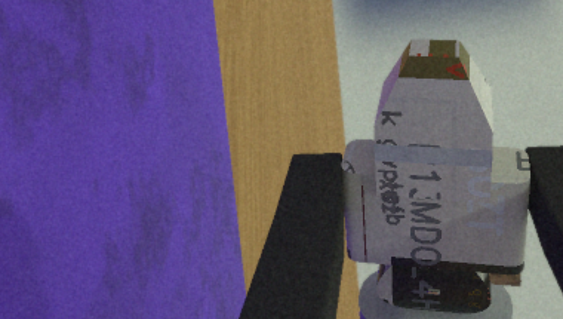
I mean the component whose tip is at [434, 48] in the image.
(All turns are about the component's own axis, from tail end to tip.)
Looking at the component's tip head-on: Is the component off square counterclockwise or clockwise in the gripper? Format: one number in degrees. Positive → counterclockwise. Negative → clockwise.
-9
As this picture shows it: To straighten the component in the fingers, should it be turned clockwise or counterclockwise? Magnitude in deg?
9° counterclockwise
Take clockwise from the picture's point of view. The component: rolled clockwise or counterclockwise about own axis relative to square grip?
Clockwise
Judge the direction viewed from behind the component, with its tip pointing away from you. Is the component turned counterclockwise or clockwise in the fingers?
Counterclockwise
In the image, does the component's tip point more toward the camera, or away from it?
Toward
